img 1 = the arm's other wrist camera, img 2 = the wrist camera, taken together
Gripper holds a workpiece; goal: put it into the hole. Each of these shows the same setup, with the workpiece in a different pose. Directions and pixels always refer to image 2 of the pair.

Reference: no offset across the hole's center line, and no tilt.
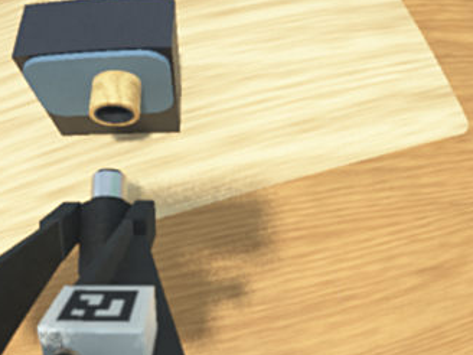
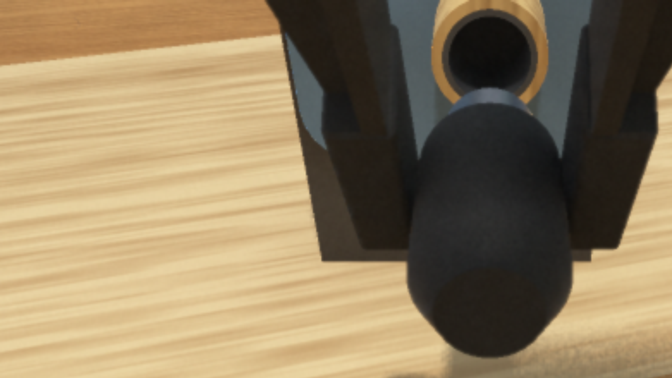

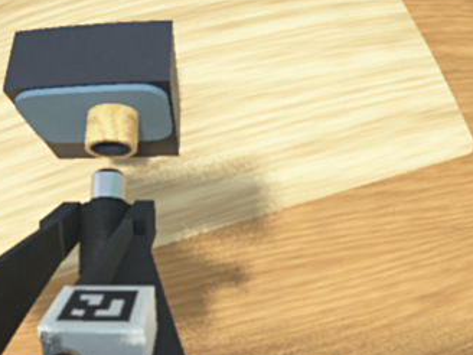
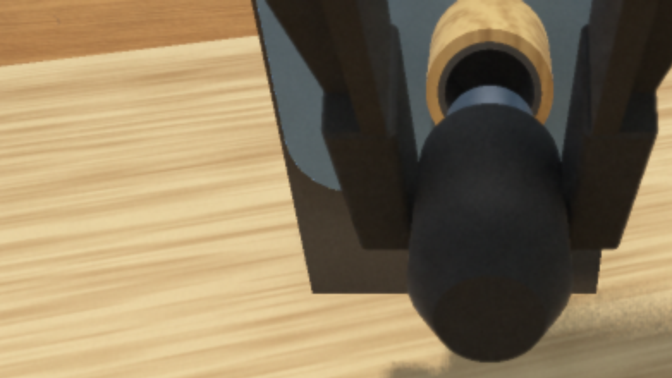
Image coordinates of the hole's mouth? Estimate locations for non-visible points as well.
(489, 94)

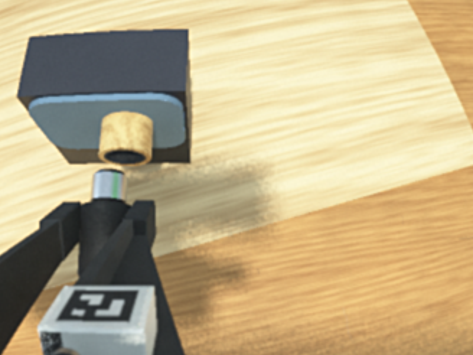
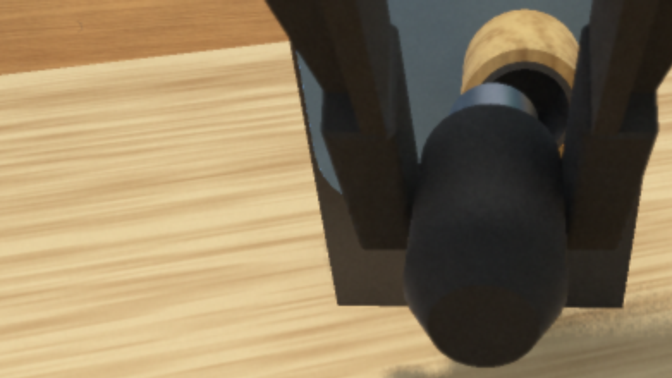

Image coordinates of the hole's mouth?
(524, 113)
